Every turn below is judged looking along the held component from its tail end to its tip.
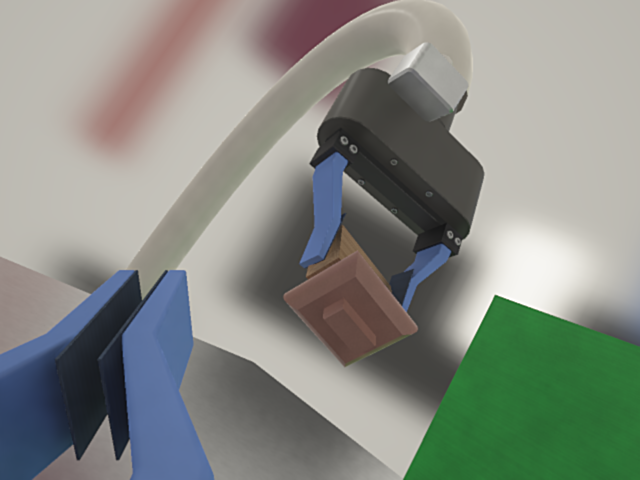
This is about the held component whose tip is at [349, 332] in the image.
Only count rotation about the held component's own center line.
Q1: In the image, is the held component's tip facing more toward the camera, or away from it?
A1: toward
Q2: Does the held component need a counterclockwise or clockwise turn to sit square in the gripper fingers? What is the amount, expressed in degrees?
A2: clockwise, 11°
